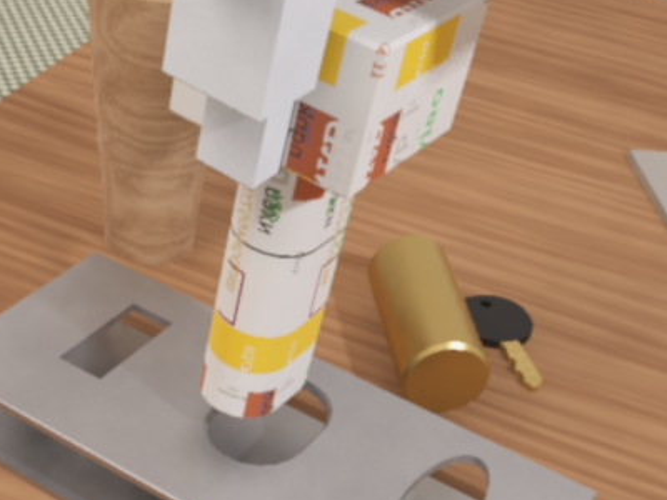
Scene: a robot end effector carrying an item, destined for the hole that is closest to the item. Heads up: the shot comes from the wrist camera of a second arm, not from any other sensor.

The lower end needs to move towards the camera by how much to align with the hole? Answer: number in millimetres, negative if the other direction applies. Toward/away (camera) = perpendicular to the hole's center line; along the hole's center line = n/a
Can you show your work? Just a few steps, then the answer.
Lower end at (253, 381), hole at (268, 417)
Gap along the axis ≈ 9.0 mm
Pushed straight in, it lands at (250, 406)
Its miss has a component of 8.2 px further from the camera
Scale that way ≈ 2.37 px/mm
Offset = 8.2 / 2.37 = 3.5 mm
Answer: 3.5

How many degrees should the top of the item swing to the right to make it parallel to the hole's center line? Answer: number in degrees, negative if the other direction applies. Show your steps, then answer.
Lower end at (253, 381)
50 mm back along its center line: (288, 227)
If it were straight, that would be at (272, 225)
The difference has a component of 16.1 px to the right
At about 4.06 px/mm, that's 16.1 / 4.06 = 4.0 mm
Its top leans asin(4.0 / 50) = 5° that way, so its lower end points to the left
Answer: -5

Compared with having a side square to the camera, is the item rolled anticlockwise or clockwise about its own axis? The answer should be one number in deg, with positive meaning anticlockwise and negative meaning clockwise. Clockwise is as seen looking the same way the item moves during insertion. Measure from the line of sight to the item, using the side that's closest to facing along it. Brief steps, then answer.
Across its lower end, its midline runs from (222, 363) to (285, 400)
Square to the camera, that would run from (215, 372) to (291, 390)
So it's rolled about 26° clockwise
Answer: -26

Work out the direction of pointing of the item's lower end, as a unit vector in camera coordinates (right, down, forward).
[-0.17, 0.76, 0.62]
